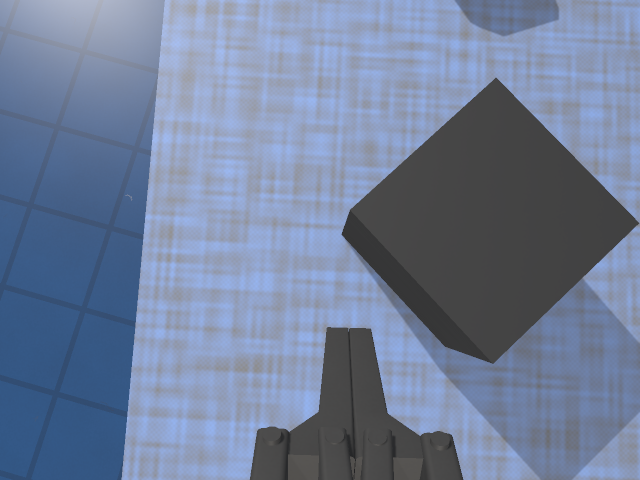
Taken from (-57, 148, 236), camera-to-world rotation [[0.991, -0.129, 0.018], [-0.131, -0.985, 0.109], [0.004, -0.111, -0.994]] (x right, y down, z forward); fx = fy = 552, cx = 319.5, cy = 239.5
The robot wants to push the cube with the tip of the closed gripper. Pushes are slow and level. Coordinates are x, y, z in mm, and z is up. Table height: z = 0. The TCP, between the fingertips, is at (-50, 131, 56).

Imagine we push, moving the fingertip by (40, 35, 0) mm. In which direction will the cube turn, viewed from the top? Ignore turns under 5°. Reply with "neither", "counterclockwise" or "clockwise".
clockwise

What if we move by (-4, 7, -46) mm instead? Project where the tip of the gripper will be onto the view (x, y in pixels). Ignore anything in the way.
(329, 324)

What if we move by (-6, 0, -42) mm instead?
(327, 342)

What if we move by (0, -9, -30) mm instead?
(346, 366)

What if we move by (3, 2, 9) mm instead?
(358, 343)
